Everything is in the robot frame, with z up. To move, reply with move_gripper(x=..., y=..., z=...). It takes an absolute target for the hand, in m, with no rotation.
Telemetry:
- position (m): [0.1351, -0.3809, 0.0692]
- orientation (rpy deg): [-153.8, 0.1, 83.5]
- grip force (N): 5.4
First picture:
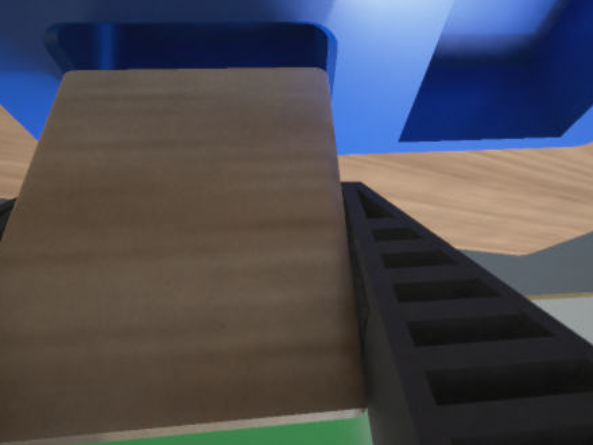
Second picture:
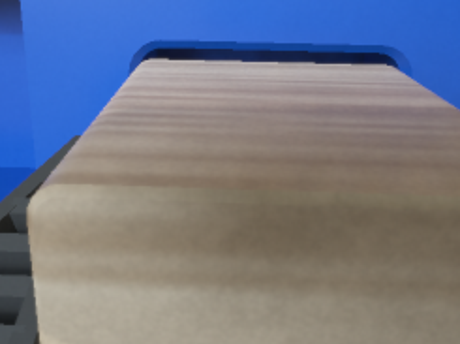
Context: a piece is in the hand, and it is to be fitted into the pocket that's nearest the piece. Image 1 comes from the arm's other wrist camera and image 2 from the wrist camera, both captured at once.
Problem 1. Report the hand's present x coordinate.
0.1351 m
